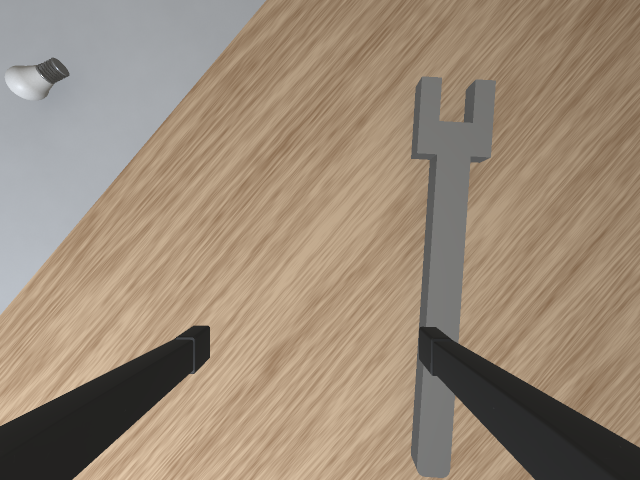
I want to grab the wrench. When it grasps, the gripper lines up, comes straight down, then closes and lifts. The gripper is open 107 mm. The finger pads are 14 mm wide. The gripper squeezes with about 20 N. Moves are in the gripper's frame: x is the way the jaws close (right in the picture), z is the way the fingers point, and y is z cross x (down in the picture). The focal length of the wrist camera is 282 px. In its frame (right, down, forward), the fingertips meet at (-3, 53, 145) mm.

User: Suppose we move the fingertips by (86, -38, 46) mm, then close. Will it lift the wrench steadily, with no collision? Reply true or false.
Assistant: true
